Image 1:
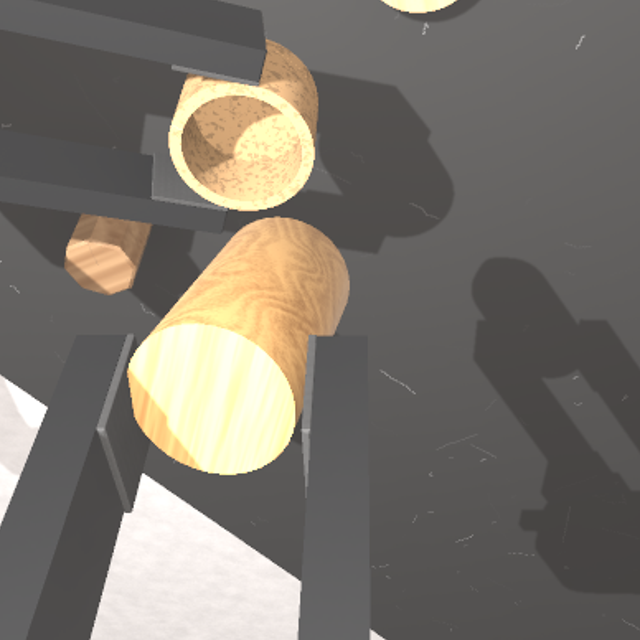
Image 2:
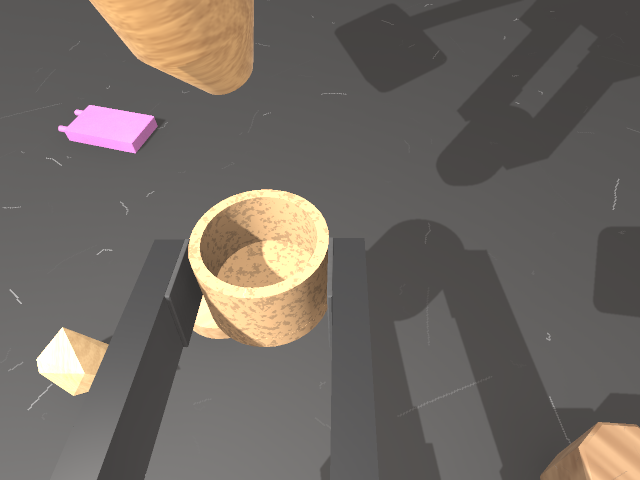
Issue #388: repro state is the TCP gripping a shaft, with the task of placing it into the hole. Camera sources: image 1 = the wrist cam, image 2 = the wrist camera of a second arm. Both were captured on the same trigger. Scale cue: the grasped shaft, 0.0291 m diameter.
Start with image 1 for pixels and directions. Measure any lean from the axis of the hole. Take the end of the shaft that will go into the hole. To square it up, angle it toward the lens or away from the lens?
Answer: Toward the lens

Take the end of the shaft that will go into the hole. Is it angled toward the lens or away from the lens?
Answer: Away from the lens

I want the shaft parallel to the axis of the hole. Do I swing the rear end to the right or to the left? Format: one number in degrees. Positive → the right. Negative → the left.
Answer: 12

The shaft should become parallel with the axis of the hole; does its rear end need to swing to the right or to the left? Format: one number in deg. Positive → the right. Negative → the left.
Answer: 12

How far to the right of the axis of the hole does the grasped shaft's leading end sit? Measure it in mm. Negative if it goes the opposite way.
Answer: 18.6

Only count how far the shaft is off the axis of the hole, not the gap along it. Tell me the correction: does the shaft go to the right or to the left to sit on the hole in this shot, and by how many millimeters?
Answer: To the left, 18.6 millimeters
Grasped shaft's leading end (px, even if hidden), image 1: (302,251)
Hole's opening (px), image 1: (241,151)
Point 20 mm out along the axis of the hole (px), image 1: (233,194)
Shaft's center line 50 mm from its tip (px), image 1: (240,352)
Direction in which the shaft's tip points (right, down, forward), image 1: [0.20, -0.48, 0.85]
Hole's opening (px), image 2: (258,238)
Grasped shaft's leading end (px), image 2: (227,72)
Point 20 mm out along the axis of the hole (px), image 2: (247,187)
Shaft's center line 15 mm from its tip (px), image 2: (195,22)
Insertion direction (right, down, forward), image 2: [0.04, 0.64, 0.77]
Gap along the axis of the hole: 40.4 mm
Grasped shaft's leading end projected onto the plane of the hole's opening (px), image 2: (252,192)
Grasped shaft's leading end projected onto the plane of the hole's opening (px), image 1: (310,156)
